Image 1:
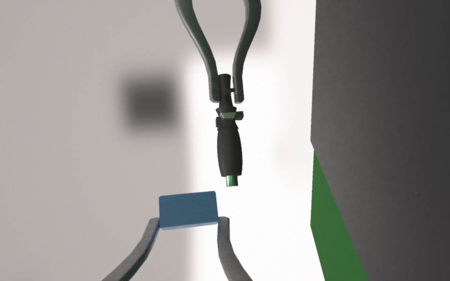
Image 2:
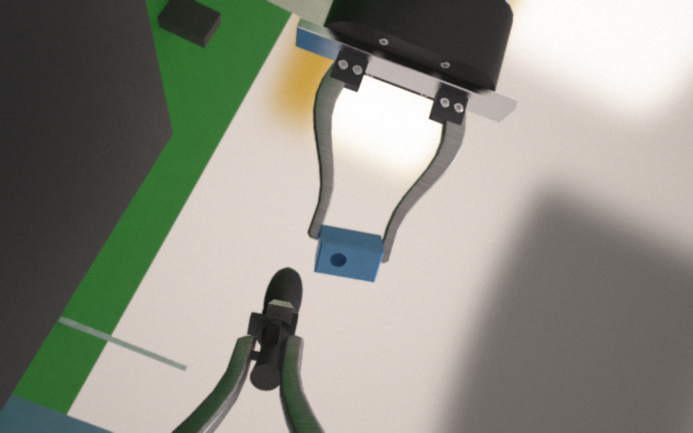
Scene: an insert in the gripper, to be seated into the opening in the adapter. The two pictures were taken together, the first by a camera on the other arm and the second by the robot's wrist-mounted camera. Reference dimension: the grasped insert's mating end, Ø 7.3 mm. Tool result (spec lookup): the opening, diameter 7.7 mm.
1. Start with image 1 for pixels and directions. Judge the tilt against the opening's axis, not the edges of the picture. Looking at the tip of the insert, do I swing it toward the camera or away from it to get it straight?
Toward

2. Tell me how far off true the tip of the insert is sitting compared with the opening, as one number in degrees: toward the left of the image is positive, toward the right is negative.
2°

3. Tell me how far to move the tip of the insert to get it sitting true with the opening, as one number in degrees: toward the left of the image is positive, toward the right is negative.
-2°

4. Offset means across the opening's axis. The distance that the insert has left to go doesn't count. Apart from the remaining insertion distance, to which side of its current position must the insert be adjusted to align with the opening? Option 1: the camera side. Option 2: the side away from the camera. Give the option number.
1

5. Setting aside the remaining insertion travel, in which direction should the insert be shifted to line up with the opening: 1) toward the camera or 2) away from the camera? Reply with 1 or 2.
1

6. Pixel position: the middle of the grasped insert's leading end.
(232, 186)

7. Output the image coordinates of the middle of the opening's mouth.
(197, 194)

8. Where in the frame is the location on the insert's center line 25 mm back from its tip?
(229, 145)

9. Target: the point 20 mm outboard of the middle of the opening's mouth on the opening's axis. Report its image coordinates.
(194, 160)

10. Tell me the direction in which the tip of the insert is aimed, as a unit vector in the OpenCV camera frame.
[0.07, 0.97, -0.23]

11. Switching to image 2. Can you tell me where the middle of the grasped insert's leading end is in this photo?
(288, 273)

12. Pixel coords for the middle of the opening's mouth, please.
(338, 260)

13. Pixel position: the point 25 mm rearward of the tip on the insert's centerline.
(282, 301)

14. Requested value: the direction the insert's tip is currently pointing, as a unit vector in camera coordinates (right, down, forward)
[-0.01, -0.32, 0.95]

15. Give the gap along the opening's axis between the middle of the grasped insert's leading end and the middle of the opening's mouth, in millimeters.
4.4

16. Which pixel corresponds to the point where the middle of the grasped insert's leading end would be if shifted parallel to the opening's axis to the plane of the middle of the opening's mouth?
(289, 268)

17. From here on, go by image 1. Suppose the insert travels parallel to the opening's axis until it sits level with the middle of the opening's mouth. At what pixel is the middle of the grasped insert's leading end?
(233, 194)

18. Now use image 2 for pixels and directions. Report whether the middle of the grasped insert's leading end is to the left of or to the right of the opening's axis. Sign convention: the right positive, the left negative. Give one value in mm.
-22.2
